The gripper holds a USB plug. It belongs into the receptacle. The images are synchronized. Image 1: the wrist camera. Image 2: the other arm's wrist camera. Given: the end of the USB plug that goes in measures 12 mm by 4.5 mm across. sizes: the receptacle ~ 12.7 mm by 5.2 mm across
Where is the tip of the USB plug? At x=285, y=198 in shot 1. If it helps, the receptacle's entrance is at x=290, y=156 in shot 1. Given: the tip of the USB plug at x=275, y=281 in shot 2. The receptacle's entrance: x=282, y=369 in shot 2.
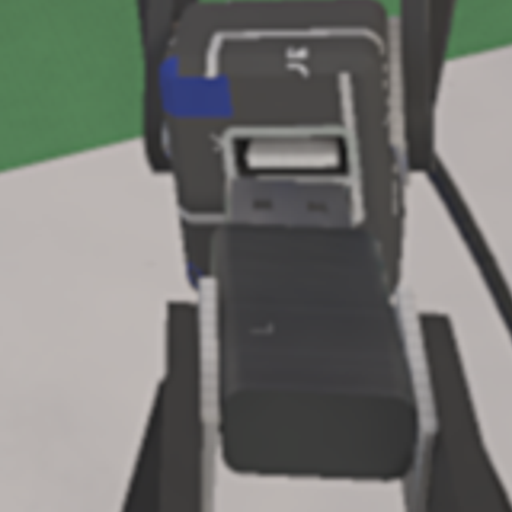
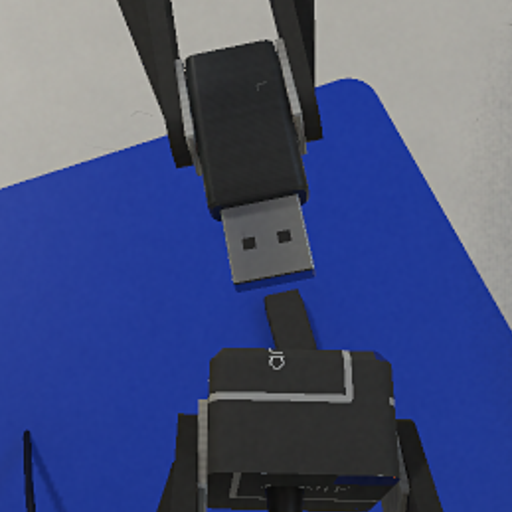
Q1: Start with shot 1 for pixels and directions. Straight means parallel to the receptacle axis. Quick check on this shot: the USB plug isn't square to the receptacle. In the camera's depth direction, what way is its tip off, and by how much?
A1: Away from the camera, 5°
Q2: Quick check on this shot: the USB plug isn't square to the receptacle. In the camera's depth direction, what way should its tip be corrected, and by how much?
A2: Toward the camera, 5°
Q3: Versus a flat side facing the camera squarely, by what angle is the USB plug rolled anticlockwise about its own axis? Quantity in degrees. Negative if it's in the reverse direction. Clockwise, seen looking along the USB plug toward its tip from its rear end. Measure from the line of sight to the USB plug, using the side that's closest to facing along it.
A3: -10
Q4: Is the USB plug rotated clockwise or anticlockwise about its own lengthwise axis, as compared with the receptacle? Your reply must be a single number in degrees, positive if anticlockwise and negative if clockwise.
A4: -8
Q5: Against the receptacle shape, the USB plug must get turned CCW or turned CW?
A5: CCW
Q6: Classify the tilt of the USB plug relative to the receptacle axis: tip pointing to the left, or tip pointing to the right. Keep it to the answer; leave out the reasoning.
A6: Left
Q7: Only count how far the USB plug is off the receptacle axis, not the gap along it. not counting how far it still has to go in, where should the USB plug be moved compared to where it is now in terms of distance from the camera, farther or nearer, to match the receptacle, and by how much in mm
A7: farther, 2 mm
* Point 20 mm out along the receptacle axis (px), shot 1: x=268, y=260
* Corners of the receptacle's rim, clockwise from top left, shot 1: x=230, y=135, x=346, y=134, x=351, y=177, x=235, y=177
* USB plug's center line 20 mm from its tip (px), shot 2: x=250, y=158
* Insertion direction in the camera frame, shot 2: [-0.02, 0.85, -0.52]
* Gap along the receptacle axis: 12 mm
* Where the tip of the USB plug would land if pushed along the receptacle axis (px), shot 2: x=276, y=364
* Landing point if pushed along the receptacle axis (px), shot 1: x=297, y=139
